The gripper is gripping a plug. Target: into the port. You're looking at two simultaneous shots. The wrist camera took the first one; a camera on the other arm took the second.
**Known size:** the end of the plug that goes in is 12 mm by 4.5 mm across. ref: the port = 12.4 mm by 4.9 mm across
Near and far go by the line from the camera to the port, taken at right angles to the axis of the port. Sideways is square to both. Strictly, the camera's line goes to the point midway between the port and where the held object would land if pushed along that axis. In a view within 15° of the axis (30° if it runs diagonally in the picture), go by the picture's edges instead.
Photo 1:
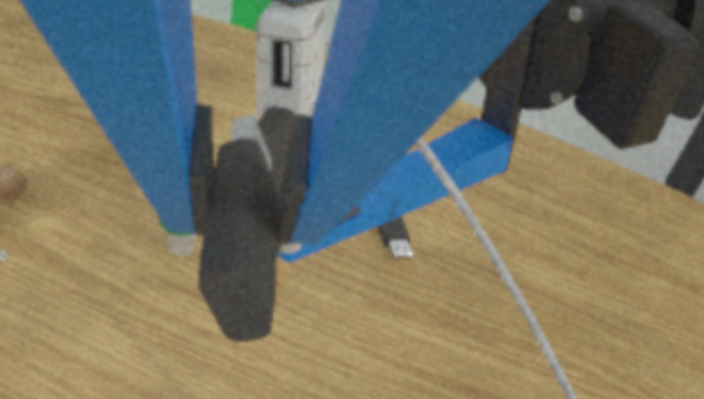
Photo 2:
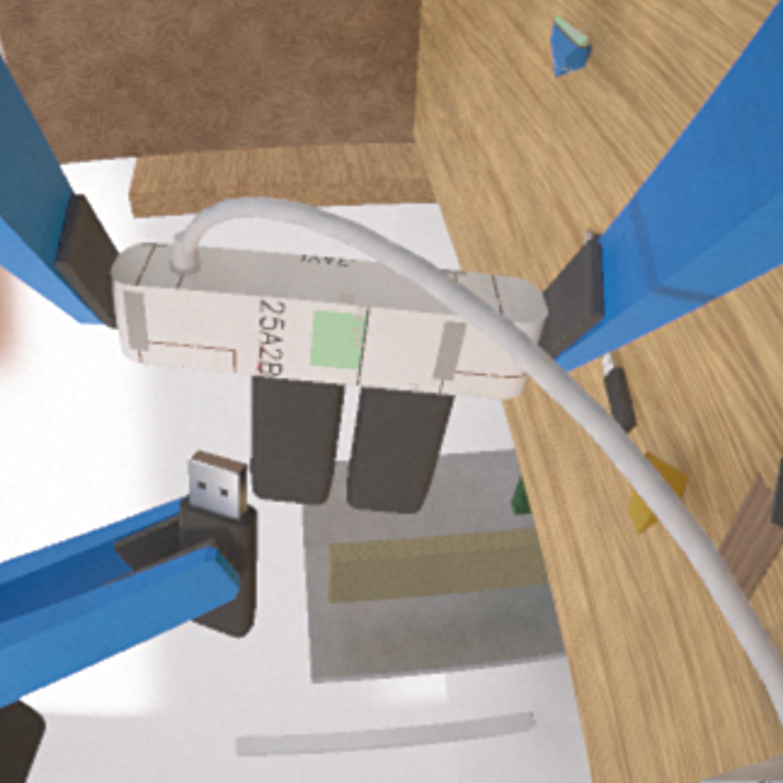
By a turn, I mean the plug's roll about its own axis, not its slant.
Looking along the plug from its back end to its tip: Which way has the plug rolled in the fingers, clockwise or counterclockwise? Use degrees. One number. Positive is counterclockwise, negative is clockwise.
24

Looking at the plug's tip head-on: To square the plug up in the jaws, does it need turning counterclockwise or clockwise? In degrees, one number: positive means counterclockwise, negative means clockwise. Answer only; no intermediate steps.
24

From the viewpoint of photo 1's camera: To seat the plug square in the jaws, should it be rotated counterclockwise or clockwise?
clockwise
